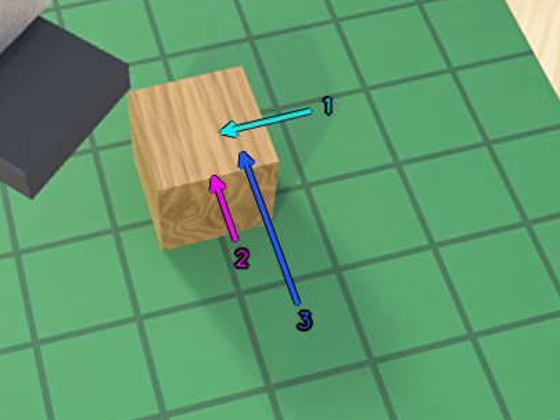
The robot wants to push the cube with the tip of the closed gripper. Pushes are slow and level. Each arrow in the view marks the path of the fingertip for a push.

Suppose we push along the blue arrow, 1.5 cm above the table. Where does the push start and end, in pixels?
From (297, 303) to (242, 154)

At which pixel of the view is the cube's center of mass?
(201, 159)

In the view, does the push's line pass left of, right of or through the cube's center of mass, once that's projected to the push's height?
Right of it

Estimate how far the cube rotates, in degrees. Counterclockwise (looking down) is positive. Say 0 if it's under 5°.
40
